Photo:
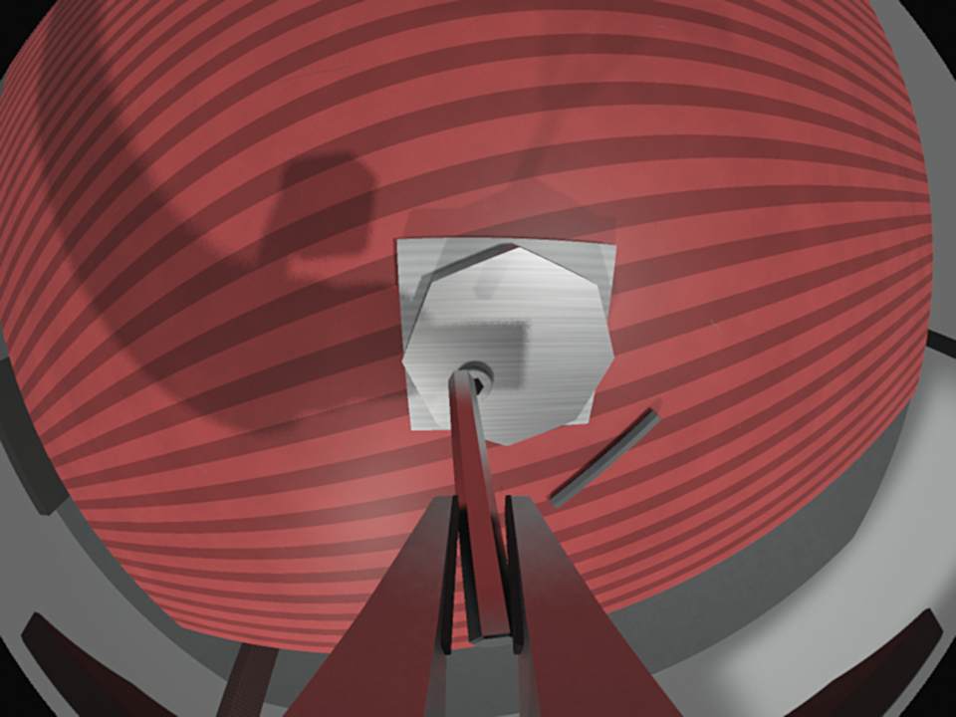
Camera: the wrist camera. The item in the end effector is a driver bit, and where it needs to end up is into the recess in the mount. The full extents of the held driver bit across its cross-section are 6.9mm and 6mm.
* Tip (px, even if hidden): (460, 379)
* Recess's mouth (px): (472, 387)
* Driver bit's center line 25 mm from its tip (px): (468, 443)
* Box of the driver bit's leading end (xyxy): [450, 370, 471, 387]
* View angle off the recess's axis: 30 degrees
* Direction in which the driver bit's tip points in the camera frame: [-0.10, -0.48, 0.87]
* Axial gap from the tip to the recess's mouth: 18.4 mm
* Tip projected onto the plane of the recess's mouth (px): (459, 350)
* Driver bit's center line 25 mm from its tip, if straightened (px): (463, 438)

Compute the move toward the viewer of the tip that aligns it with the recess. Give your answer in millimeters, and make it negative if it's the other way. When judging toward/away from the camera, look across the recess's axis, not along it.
-13.5

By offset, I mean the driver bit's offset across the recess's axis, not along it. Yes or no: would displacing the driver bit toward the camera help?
No

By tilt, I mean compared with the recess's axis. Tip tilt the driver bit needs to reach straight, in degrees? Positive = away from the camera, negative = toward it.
+3°

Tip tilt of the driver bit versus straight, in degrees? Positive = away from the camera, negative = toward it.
-3°

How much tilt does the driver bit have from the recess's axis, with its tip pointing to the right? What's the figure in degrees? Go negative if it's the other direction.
-2

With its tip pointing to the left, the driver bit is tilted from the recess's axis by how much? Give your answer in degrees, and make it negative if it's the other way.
2
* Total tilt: 4 degrees
